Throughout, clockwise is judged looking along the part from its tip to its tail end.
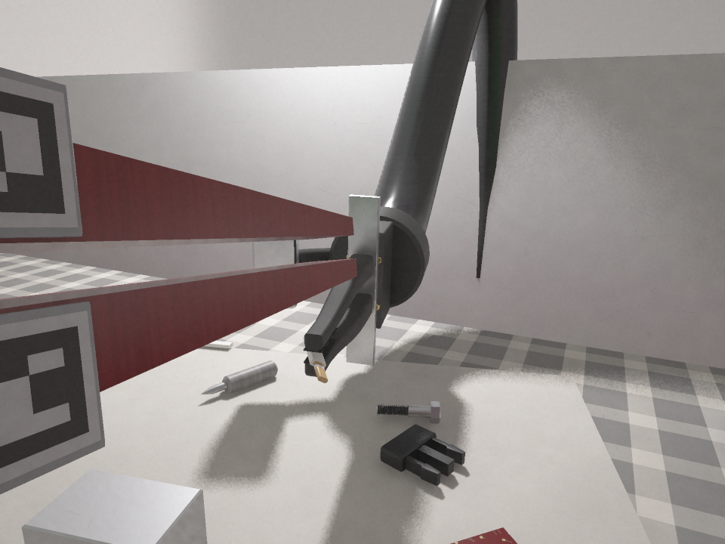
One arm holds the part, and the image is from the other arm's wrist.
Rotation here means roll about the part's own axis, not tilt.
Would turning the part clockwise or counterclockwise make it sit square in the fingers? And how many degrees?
30° counterclockwise

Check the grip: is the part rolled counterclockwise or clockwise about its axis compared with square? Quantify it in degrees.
30° clockwise
